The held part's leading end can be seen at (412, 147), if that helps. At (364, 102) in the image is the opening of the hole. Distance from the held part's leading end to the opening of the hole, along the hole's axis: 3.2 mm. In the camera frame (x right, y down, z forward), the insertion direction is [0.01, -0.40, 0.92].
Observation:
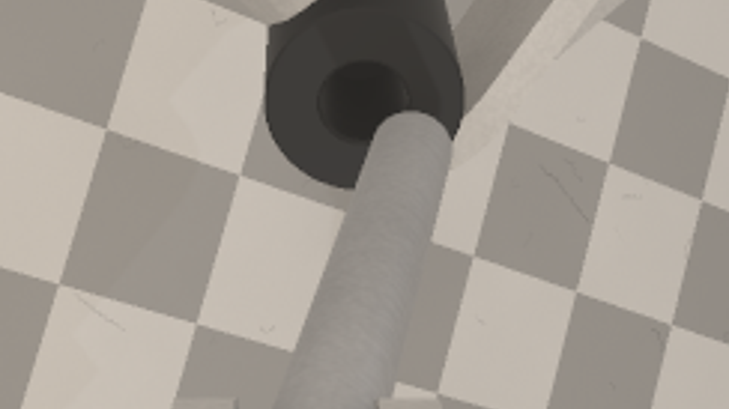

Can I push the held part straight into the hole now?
No. Tilt the held part's rear end 10.0 deg right and 4.3 deg to the far side, pivoting on its tip. Move the held part 5.2 mm left and 5.1 mm to the near side. Then guide it straight in.
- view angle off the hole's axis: 24.4 deg
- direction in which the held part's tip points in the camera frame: [0.19, -0.34, 0.92]
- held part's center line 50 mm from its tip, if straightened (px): (447, 388)
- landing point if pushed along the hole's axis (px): (411, 135)
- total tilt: 10.9 deg
